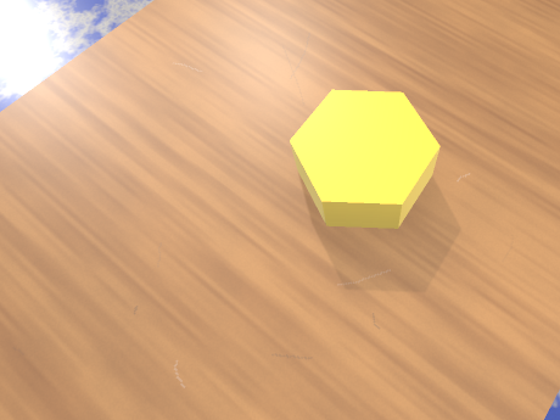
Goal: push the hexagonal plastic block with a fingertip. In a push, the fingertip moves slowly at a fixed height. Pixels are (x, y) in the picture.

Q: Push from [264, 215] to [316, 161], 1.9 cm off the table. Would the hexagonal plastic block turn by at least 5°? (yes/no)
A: yes
